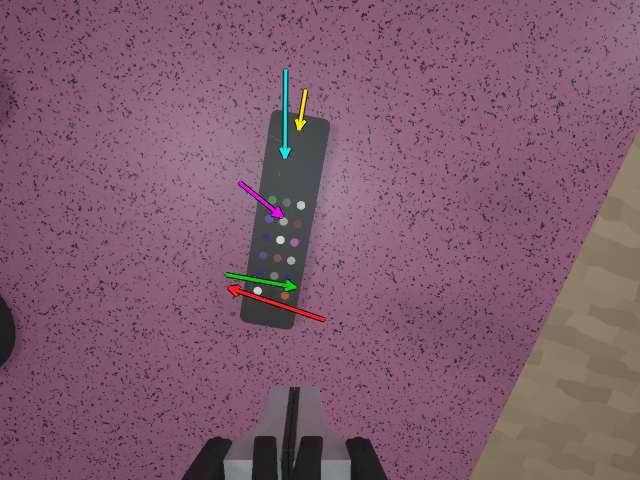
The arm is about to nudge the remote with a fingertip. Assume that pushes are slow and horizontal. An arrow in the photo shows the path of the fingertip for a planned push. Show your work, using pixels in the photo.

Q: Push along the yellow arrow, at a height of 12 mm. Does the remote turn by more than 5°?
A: Center of mass: [283, 224]
Path: [305, 90] to [299, 128]
Looking along the push, its line passes 1 mm right of the center of mass.
That leaves almost no lever to turn it.
Answer: No.
